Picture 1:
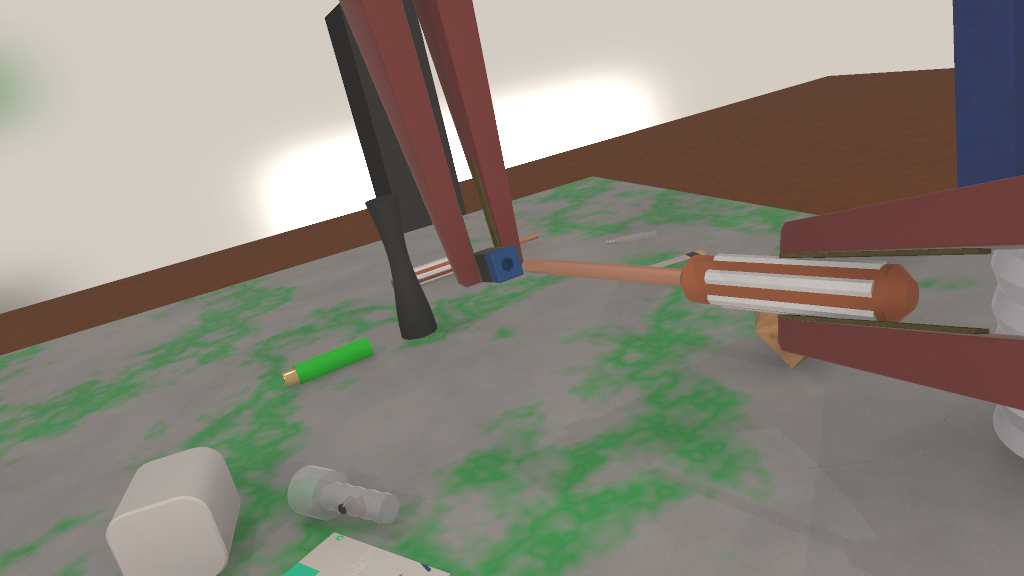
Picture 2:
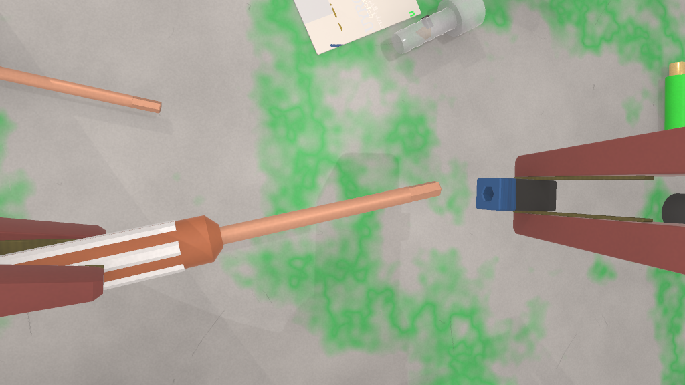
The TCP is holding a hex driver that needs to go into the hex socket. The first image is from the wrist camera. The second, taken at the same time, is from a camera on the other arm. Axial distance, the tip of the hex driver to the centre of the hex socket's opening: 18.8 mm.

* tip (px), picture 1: (528, 265)
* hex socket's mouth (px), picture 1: (508, 264)
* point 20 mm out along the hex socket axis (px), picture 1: (532, 264)
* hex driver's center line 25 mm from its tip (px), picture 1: (582, 269)
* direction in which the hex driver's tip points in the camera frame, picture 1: [-0.63, -0.07, 0.78]
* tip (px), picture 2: (438, 188)
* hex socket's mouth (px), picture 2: (487, 193)
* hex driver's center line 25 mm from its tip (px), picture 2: (359, 205)
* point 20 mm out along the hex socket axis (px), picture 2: (434, 192)
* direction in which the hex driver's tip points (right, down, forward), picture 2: [0.93, -0.19, 0.30]
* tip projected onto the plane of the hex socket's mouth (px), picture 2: (487, 189)
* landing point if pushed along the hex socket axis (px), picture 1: (504, 265)
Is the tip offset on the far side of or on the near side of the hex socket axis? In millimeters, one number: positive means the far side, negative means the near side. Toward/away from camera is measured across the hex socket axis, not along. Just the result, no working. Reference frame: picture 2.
0.1
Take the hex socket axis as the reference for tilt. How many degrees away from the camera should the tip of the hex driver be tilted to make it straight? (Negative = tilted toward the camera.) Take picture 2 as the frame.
8°
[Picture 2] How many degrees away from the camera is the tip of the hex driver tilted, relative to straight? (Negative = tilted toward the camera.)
-8°
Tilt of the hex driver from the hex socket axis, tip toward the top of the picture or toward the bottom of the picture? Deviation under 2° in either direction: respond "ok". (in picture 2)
up
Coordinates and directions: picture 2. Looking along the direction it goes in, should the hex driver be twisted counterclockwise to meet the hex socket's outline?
Yes.
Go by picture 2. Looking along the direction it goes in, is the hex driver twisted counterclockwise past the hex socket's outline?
No.
